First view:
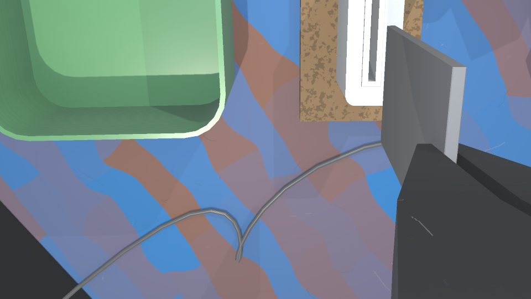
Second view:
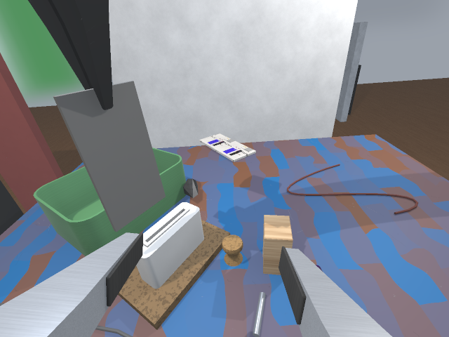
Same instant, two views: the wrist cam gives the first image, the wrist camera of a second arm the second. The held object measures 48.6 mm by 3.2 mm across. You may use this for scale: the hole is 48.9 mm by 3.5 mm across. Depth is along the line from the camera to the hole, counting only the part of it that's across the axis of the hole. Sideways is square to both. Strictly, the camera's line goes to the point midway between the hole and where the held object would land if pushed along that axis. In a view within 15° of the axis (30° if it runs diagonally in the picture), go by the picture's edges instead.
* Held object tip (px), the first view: (387, 85)
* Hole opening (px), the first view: (374, 28)
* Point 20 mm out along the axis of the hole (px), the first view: (382, 33)
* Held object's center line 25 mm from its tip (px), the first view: (397, 99)
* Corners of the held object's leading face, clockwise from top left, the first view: (387, 25), (395, 25), (387, 141), (380, 141)
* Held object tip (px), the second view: (142, 212)
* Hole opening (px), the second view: (166, 224)
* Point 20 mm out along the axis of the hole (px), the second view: (162, 207)
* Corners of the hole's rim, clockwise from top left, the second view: (144, 240), (183, 208), (185, 209), (147, 242)
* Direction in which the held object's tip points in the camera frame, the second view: [0.10, 0.87, 0.48]
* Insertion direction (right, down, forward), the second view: [0.07, 0.86, 0.51]
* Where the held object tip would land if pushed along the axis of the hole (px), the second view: (151, 238)
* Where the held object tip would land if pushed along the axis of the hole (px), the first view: (374, 71)
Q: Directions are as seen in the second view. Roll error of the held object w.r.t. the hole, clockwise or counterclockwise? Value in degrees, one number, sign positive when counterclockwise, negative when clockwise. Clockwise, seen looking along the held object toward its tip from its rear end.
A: 0
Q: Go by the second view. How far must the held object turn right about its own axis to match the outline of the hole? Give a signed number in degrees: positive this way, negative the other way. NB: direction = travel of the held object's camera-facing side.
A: 0
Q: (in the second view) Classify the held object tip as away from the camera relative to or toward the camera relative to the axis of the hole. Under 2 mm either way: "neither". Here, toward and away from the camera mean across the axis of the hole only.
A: Toward
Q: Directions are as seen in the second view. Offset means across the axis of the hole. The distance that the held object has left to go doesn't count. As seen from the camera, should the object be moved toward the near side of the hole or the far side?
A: far
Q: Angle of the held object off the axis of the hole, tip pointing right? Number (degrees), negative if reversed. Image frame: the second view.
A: +1
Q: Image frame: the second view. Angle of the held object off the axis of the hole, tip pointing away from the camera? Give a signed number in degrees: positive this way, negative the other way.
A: -2
